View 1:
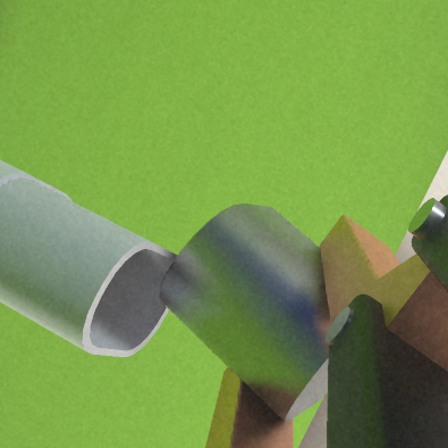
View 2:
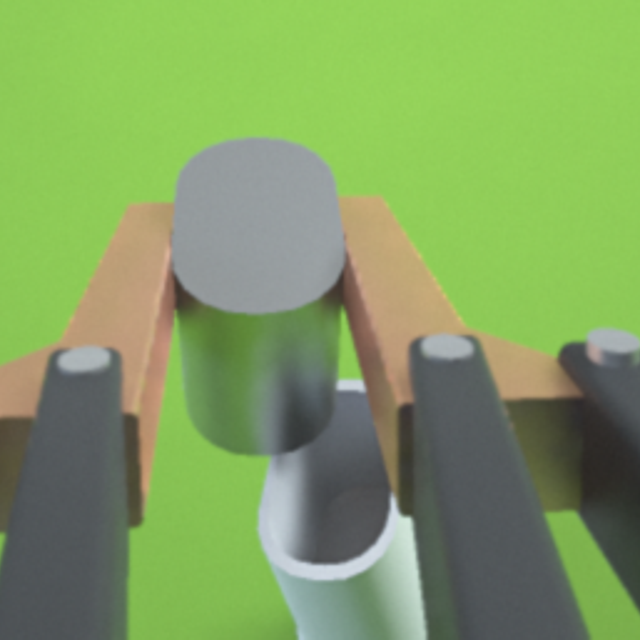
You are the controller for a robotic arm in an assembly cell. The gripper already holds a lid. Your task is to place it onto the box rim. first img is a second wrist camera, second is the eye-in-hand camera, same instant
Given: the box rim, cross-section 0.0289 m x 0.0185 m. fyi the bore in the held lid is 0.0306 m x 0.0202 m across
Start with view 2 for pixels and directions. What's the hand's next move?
Swing the lid's rear end 12.7° left and 7.2° to the far side, pivoting on its leading end. Turn it 13.6° clockwise, as seen from its rear end. Shift the lid 4 mm right and 20 mm to the near side. Then slide it straight on.
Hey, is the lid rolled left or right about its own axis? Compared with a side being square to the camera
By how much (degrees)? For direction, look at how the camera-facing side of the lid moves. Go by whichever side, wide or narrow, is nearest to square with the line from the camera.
right, 0.9°
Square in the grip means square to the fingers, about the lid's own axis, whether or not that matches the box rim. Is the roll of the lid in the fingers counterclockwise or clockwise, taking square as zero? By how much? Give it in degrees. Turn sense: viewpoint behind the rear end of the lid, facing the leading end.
0.0°
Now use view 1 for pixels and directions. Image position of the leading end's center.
(221, 252)
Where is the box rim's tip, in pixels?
(137, 301)
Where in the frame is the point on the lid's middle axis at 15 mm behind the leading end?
(281, 307)
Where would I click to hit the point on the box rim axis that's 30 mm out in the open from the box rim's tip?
(304, 391)
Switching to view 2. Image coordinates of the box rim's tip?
(333, 469)
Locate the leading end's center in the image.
(259, 356)
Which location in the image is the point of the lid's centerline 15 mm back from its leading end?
(258, 287)
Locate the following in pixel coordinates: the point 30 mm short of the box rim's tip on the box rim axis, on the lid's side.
(278, 312)
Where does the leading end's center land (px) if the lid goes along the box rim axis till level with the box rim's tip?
(265, 371)
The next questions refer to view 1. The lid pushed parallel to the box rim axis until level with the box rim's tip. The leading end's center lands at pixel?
(205, 245)
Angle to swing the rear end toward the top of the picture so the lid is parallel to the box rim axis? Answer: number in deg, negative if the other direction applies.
+14.5
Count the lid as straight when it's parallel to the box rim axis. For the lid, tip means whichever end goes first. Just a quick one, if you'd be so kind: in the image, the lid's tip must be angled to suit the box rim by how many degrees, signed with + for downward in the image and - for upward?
+14.5°
